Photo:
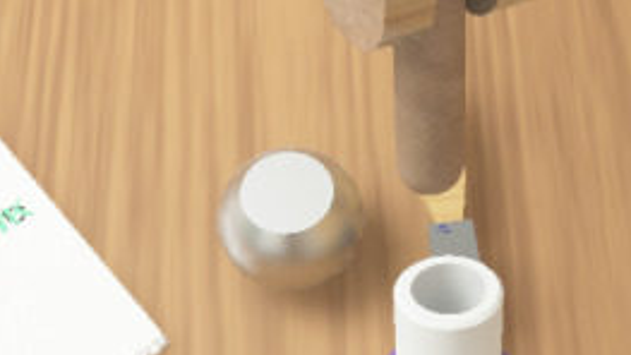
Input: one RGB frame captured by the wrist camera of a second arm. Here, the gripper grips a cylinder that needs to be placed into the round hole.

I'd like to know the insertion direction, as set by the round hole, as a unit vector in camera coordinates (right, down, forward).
[-0.01, 0.81, 0.58]

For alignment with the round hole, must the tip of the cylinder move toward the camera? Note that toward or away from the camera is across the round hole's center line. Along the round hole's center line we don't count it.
Yes

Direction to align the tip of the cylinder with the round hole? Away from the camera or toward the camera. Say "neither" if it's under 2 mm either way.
Toward

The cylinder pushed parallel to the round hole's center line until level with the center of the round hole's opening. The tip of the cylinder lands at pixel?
(430, 240)

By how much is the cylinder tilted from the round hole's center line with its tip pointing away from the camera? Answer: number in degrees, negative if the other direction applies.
-1

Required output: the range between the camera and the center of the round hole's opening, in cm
11.5 cm

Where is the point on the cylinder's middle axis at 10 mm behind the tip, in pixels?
(429, 90)

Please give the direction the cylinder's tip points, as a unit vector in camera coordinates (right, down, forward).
[-0.01, 0.82, 0.57]

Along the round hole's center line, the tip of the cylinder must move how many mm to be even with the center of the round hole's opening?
6 mm

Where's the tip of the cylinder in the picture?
(430, 188)

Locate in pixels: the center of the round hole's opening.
(448, 288)

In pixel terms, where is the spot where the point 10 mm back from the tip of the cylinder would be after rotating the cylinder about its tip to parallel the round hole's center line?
(429, 92)

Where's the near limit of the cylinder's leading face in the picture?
(430, 197)
